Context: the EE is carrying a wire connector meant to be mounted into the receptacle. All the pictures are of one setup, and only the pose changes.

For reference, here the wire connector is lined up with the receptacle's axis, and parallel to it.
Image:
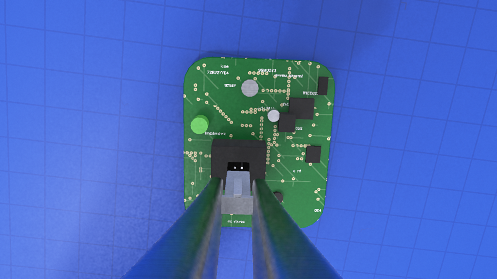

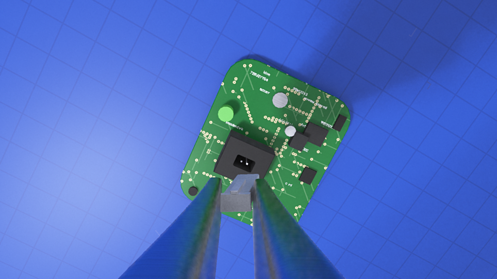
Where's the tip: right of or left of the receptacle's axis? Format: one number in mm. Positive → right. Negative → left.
1.7
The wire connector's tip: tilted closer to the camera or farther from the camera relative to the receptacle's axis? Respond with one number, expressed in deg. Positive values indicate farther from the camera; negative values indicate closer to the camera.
5
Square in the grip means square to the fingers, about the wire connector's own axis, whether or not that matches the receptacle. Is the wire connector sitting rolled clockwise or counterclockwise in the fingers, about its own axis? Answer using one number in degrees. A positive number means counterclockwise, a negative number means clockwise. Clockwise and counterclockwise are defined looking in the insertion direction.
6
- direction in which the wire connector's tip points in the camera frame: [0.16, -0.16, 0.97]
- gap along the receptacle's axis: 28.8 mm
